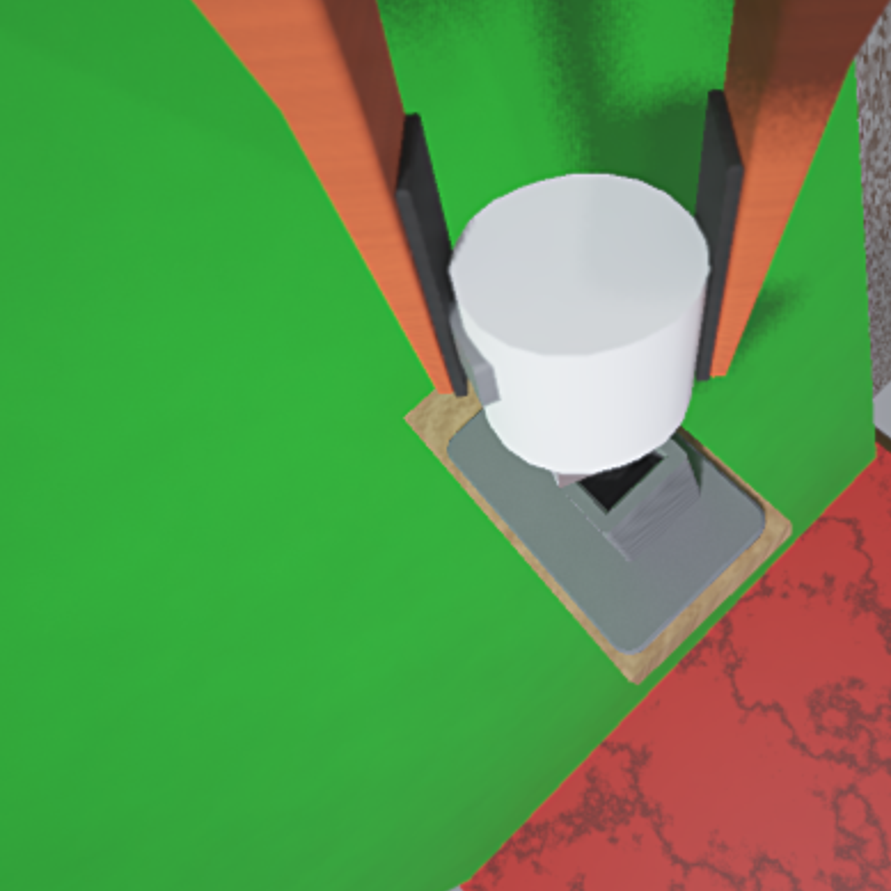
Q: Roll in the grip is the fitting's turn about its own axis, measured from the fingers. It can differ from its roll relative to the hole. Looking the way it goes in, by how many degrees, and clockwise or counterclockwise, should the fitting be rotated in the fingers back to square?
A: It should be rotated 22° clockwise back to square.

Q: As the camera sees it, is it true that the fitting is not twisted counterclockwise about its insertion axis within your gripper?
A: No

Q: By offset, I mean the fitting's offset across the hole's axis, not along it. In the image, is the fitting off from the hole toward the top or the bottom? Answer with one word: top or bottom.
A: bottom

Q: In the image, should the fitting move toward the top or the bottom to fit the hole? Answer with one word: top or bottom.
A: top

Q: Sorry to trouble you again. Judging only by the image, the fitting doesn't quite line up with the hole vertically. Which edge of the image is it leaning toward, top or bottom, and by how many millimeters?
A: Bottom, 7 mm

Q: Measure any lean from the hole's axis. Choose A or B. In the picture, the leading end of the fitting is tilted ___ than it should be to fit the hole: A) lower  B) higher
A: A

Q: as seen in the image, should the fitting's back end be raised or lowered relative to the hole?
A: it should be lowered.

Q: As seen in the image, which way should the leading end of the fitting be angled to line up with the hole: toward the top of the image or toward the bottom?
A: top

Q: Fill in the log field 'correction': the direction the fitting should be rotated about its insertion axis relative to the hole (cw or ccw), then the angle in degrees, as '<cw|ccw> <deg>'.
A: ccw 15

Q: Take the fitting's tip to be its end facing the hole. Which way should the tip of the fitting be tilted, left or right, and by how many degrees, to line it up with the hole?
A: Right, 12 degrees

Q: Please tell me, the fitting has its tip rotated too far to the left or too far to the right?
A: Too far to the left.

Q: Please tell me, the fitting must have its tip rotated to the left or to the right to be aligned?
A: To the right.
